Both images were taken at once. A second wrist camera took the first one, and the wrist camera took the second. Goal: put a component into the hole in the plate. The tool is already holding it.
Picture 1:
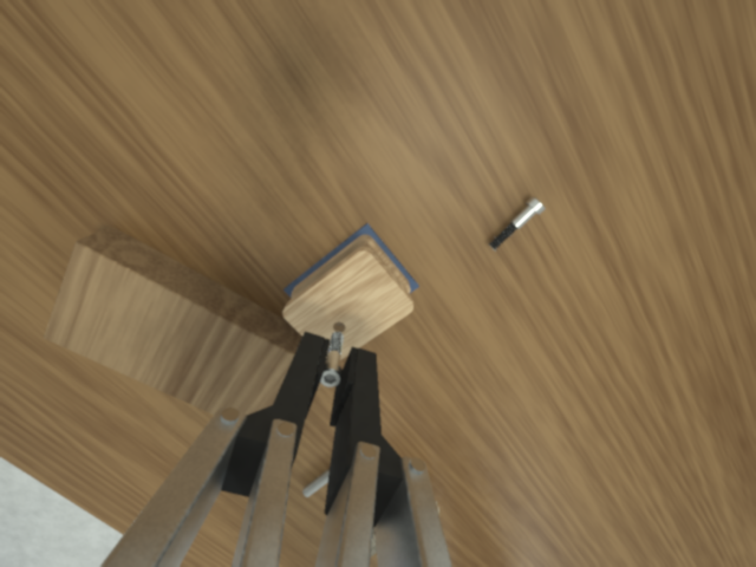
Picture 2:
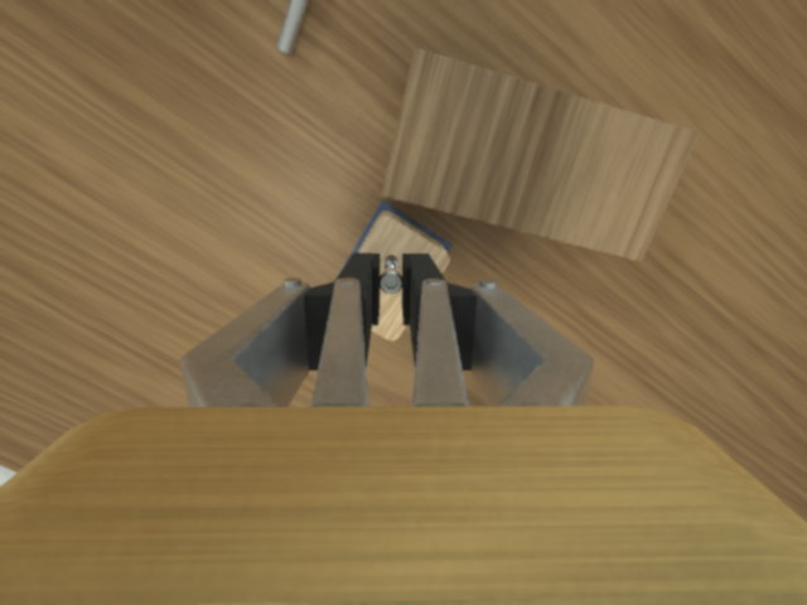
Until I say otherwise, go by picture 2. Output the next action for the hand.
It's lined up and straight, so push it straight in.
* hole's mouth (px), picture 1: (339, 327)
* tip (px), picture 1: (337, 336)
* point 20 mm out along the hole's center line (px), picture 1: (335, 350)
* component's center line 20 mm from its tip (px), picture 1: (333, 361)
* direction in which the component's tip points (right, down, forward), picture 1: [0.00, -0.41, 0.91]
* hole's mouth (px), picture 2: (391, 261)
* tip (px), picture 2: (391, 264)
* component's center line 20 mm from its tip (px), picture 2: (391, 275)
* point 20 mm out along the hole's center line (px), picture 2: (391, 271)
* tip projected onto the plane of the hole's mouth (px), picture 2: (391, 260)
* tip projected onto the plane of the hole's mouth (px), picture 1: (339, 327)
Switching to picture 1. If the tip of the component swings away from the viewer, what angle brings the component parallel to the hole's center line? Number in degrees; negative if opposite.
0
